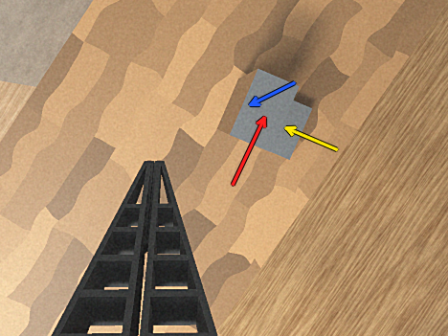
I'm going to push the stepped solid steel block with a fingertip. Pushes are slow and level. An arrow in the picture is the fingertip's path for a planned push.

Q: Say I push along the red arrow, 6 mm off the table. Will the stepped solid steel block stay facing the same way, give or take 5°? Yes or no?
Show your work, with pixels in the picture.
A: The push goes from (232, 184) to (264, 118).
In the picture, it goes mostly up.
The center of mass is at (256, 113). Projected to the push's height, it's at (249, 112).
The push's line passes right of the center of mass.
Pushing up, right of the center of mass, turns it counterclockwise.
Answer: No
